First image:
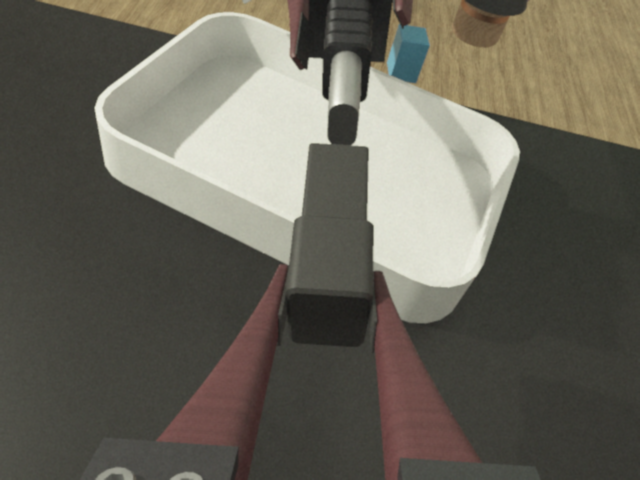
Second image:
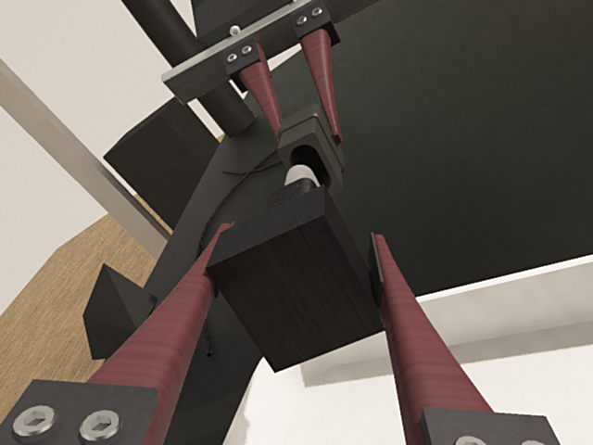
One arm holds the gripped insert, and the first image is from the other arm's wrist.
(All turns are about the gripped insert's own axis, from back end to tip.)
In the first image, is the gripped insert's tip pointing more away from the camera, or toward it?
Toward

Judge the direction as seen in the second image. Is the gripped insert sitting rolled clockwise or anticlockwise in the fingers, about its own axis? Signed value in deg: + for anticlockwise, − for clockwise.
+31
